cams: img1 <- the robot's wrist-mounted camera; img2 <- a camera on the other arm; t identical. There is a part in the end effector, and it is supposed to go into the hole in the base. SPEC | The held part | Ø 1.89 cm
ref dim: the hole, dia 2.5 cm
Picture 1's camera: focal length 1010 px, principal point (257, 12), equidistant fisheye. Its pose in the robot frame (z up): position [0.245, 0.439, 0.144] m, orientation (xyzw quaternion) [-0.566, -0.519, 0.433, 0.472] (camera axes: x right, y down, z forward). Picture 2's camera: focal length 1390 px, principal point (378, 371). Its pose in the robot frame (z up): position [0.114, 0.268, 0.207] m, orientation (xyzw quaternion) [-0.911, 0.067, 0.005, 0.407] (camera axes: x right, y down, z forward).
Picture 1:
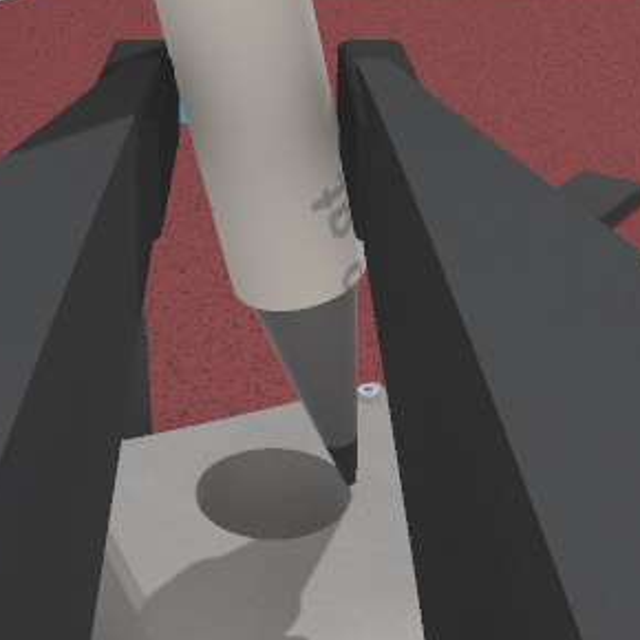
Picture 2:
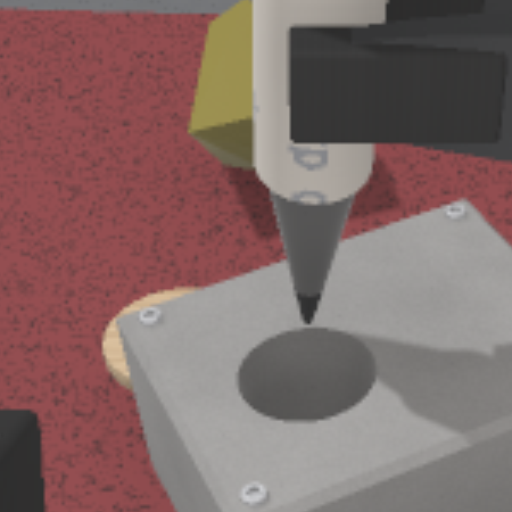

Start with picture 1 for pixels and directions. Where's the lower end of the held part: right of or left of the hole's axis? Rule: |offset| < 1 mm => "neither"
Right
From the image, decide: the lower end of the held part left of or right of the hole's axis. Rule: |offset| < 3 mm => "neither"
Right
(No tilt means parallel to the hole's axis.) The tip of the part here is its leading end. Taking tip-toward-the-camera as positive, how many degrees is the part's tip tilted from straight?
-7.8 degrees
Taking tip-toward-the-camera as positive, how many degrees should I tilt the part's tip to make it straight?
7.8 degrees
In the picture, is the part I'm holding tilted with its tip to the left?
No
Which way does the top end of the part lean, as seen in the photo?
Left
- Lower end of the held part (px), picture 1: (350, 481)
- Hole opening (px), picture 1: (273, 491)
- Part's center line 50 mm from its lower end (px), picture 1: (286, 220)
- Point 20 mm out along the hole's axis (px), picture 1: (274, 388)
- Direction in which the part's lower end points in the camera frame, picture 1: [0.22, 0.93, 0.29]
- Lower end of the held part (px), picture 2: (307, 319)
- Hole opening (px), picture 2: (307, 373)
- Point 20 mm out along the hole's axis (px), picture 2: (295, 285)
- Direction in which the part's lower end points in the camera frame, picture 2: [-0.06, 0.58, 0.81]
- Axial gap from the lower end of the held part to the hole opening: 2.1 mm
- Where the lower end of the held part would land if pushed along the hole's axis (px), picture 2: (308, 328)
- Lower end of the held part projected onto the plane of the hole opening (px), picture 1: (350, 491)
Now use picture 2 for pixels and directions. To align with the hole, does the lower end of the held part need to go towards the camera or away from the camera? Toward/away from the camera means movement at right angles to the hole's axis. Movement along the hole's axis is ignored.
Towards
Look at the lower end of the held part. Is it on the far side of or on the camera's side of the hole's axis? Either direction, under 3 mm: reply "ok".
Far side
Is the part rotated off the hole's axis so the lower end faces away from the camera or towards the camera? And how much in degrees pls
Away, 13.2°
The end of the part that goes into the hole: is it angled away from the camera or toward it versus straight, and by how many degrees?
Away from the camera, 13.2°
